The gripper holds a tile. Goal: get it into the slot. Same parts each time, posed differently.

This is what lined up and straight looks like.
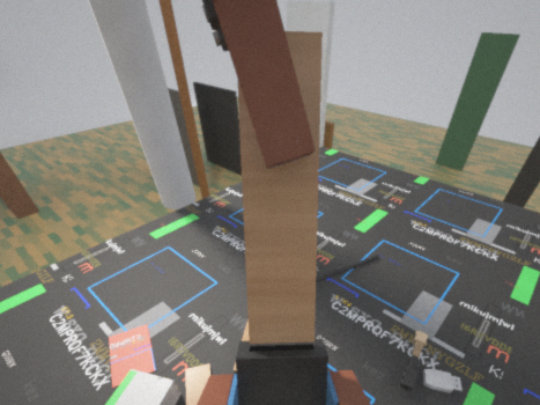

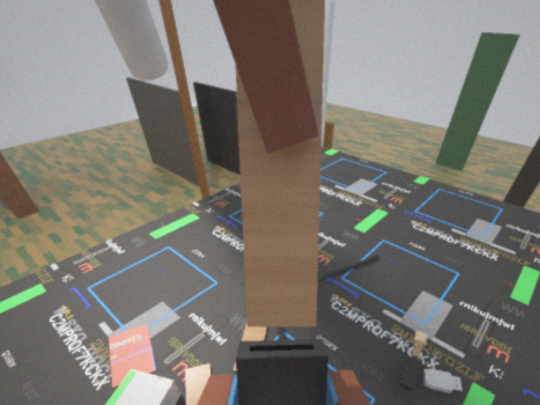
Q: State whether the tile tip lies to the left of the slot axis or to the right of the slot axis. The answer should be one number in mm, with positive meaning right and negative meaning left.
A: 0.1

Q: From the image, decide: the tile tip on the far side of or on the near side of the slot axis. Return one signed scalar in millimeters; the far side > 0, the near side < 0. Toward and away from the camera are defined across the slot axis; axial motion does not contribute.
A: -3.7

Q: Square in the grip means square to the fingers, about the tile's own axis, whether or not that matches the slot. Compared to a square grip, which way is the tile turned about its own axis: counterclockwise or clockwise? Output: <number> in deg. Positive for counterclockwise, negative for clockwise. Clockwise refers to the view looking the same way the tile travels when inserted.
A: -5
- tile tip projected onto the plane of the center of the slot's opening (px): (282, 352)
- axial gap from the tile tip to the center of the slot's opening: 11.3 mm

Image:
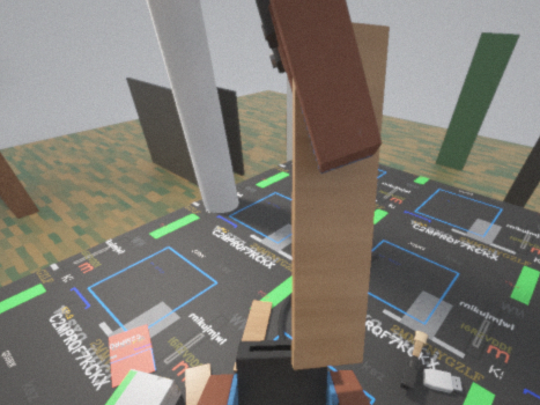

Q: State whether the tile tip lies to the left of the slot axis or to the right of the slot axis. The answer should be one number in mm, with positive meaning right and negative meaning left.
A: 16.5

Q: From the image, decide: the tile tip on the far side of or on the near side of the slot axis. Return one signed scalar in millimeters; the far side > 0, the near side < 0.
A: -10.0

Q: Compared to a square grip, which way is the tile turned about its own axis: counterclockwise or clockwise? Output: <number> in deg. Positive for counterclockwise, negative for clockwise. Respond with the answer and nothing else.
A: 15
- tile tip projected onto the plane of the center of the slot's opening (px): (327, 363)
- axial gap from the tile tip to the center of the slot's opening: 0.2 mm

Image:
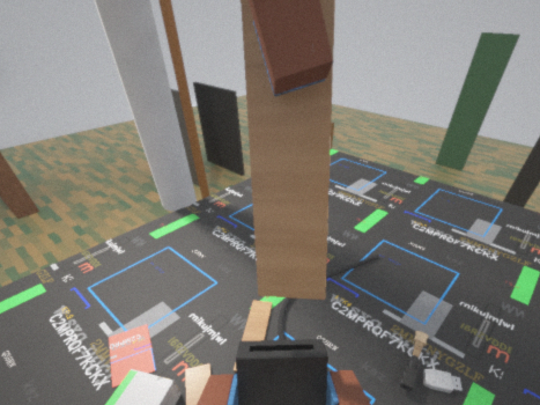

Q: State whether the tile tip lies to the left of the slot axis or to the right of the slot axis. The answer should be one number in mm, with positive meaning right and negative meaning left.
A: 3.8

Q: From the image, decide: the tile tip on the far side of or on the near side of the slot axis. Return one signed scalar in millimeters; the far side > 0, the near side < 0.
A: 0.8

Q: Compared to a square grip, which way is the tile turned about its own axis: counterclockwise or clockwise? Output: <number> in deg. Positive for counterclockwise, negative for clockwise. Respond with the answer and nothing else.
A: -13
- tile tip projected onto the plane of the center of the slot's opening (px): (291, 346)
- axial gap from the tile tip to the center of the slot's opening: 20.7 mm

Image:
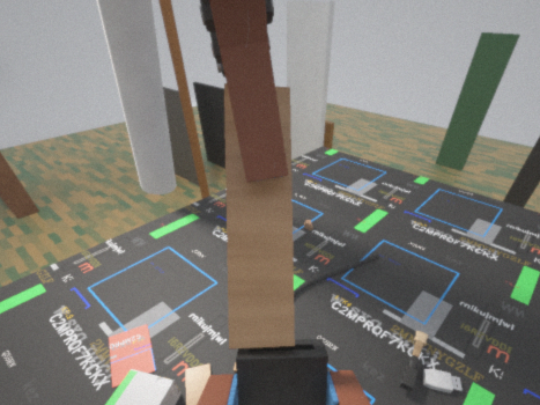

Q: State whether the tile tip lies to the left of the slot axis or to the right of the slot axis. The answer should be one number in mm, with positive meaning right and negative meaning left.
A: -7.4

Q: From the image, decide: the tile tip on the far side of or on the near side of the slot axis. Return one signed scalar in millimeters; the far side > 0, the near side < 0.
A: -0.6

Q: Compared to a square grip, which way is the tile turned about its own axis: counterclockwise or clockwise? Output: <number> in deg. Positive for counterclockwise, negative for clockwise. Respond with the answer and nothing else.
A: 0
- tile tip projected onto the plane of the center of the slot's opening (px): (262, 349)
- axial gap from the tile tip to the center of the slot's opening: 1.2 mm

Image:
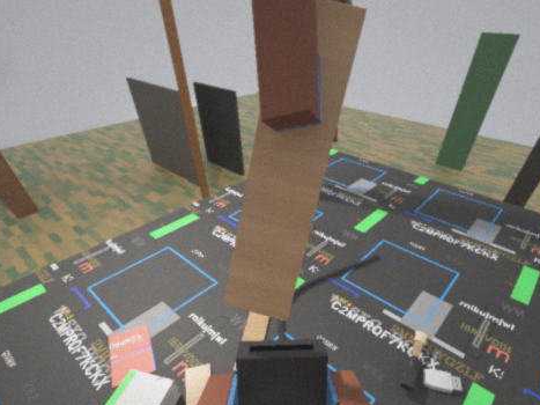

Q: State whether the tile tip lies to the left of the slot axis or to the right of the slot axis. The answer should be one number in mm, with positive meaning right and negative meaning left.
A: -9.5

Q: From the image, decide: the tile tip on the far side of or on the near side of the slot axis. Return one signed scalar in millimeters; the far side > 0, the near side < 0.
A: 2.2

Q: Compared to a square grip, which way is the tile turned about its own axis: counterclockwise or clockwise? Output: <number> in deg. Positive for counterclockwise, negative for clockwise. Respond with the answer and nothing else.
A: 18
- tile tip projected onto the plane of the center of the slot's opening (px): (257, 345)
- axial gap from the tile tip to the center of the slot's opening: 14.3 mm

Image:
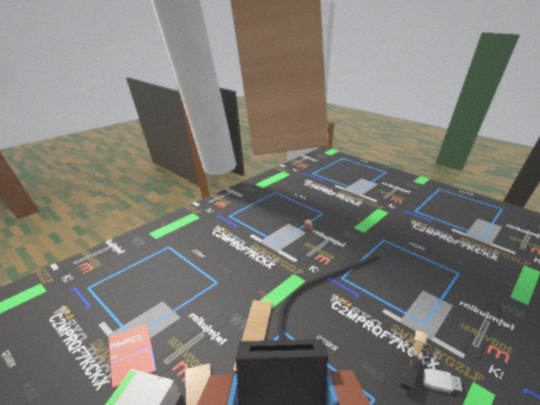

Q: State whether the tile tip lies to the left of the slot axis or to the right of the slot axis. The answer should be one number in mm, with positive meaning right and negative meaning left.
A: 3.4

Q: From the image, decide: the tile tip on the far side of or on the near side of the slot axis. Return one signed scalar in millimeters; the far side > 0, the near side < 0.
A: 2.7
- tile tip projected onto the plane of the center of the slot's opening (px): (290, 344)
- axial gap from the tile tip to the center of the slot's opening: 69.7 mm

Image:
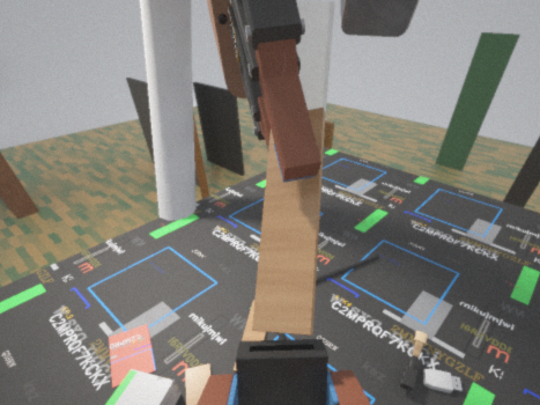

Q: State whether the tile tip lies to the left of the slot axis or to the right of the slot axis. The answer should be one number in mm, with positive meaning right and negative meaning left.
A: 0.0

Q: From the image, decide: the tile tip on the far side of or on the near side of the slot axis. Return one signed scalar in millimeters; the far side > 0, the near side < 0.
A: 4.7

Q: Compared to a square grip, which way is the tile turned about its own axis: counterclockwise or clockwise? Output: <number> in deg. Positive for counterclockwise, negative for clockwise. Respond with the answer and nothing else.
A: -23
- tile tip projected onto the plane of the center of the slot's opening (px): (281, 341)
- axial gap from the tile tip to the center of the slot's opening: 3.8 mm
